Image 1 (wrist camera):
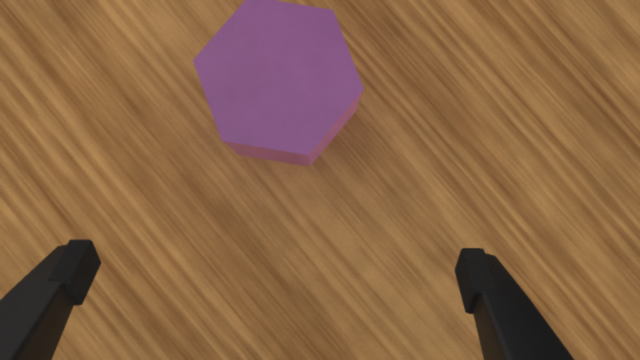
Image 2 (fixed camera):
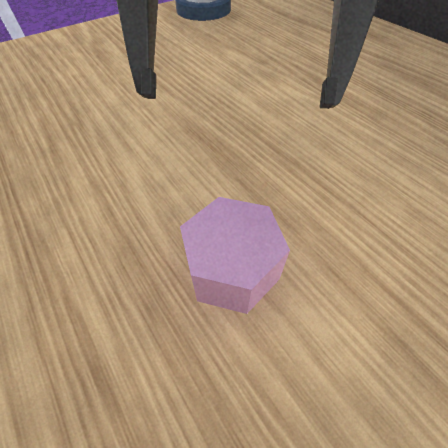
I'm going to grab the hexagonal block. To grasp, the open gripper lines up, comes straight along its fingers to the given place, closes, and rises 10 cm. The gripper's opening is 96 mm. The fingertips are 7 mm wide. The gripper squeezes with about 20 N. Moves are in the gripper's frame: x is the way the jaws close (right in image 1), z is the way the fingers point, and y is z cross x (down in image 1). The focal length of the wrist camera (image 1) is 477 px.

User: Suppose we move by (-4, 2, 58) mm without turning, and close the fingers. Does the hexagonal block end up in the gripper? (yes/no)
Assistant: no

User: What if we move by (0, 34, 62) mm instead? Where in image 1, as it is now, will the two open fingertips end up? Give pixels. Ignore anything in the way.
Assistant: (175, 190) and (408, 196)

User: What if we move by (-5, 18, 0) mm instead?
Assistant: (99, 292) and (428, 299)

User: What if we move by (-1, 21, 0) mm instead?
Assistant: (115, 299) and (439, 305)

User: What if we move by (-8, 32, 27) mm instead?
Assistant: (128, 253) and (399, 259)

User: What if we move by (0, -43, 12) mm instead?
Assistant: (64, 83) and (485, 93)
